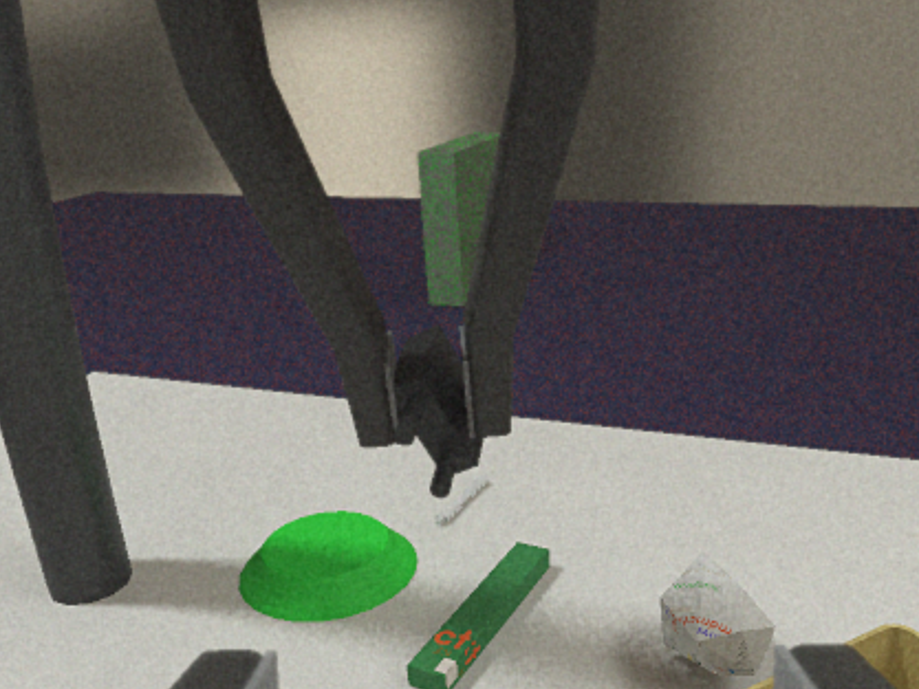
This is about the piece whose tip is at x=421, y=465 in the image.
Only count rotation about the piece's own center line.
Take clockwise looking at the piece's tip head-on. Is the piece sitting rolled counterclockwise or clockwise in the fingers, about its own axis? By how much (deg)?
Counterclockwise, 24 deg
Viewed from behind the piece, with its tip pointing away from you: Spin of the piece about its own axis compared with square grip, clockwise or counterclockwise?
Clockwise
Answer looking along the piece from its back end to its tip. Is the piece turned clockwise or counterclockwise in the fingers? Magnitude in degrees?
Clockwise, 24 deg
